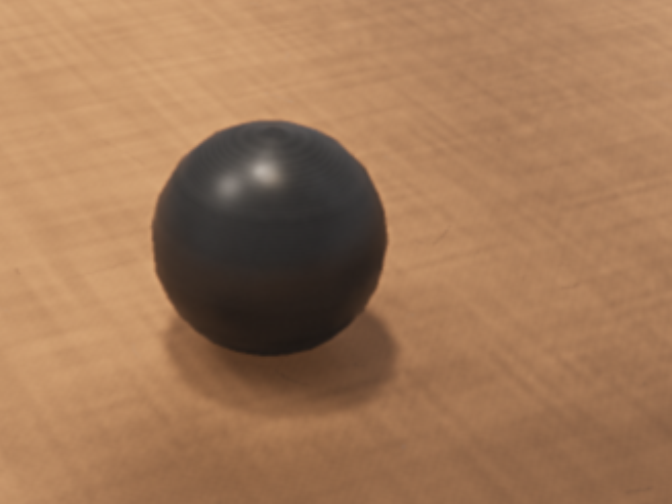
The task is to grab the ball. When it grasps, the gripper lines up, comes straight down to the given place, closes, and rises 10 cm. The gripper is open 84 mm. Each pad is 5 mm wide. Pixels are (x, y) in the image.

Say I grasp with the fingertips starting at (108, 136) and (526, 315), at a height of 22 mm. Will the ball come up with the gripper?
Yes
